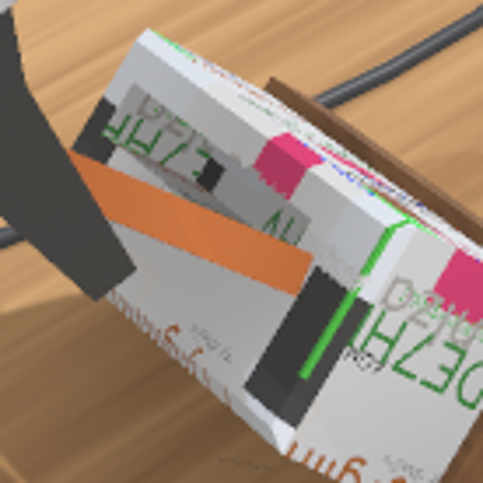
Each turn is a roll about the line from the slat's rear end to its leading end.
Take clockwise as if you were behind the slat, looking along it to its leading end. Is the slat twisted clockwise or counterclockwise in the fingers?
counterclockwise
